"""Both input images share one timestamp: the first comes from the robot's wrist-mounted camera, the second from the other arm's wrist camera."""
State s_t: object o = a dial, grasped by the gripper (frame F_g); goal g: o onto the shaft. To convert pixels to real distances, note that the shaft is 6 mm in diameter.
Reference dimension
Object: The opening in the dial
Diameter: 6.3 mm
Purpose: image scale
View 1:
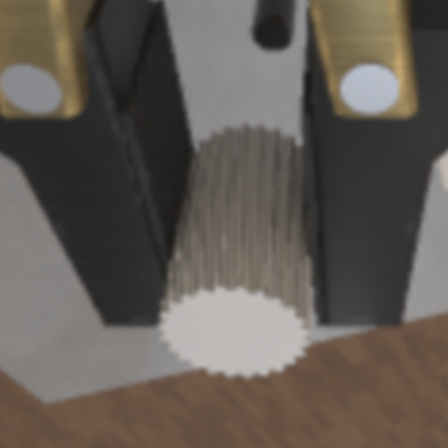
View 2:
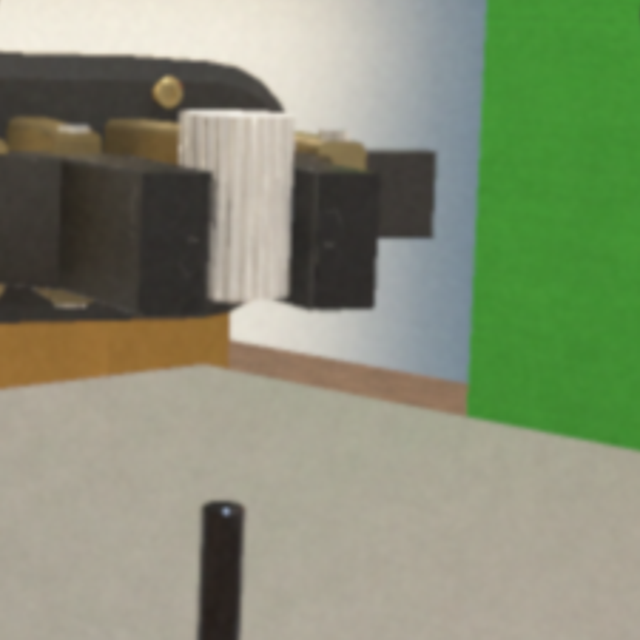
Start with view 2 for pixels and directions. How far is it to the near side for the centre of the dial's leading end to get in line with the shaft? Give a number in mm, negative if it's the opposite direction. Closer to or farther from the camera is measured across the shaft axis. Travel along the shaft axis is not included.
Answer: 0
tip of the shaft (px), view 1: (272, 35)
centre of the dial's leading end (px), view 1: (255, 173)
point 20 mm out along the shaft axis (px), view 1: (260, 126)
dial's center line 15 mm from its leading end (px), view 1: (243, 268)
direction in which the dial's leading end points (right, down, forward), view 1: [0.00, -0.78, 0.63]
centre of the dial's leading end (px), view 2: (231, 293)
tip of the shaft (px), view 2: (223, 504)
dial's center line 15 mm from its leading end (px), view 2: (235, 181)
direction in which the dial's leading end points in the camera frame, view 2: [-0.03, 0.99, 0.10]
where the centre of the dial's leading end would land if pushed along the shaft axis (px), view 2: (223, 504)
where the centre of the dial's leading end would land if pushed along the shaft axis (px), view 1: (272, 35)
